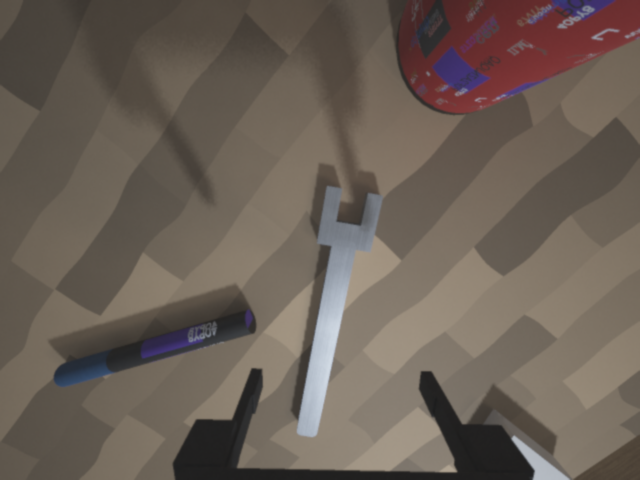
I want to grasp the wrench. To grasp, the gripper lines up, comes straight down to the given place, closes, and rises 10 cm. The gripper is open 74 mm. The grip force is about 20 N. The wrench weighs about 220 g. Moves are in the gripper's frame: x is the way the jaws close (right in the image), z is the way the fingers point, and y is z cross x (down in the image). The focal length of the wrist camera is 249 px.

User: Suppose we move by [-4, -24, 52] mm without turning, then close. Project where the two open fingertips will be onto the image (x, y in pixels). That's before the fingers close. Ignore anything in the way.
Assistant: [273, 285] and [387, 287]

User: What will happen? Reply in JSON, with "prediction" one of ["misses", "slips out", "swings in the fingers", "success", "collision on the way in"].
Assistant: {"prediction": "success"}

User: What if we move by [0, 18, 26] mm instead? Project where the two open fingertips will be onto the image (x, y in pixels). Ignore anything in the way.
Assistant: [274, 369] and [399, 371]

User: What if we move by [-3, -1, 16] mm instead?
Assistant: [264, 352] and [402, 354]
